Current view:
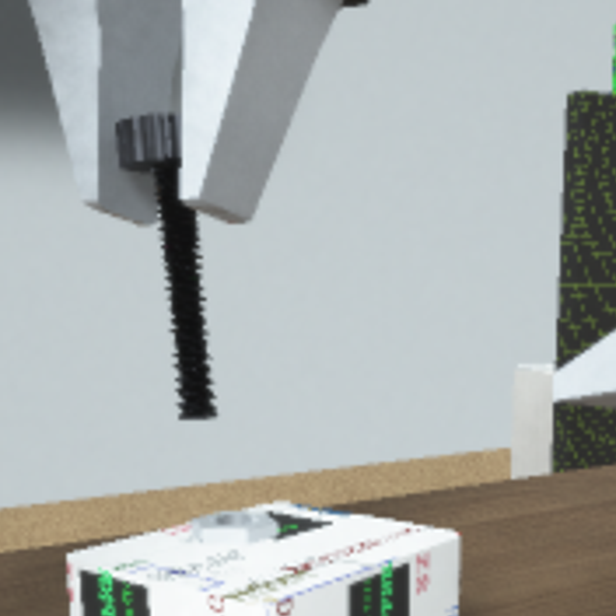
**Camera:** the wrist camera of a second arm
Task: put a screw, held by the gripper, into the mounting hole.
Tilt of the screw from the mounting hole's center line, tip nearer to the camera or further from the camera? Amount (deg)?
nearer, 3°
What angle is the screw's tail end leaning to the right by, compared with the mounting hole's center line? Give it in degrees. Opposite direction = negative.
-3
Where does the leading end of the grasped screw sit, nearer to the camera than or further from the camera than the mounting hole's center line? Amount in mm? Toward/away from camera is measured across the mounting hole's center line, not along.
Unclear from this view: somewhere between 11.0 mm nearer and 3.0 mm further. I'd look again from closer, or from another side.
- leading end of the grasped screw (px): (198, 418)
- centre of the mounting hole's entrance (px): (234, 519)
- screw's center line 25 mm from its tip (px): (184, 286)
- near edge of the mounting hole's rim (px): (234, 525)
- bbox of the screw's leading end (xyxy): [178, 416, 217, 420]
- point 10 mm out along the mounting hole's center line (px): (232, 471)
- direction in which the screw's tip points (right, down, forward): [0.06, 0.98, 0.20]
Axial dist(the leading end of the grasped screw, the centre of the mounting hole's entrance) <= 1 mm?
no
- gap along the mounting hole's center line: 21.9 mm
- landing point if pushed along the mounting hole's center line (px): (202, 528)
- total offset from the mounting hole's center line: 9.4 mm
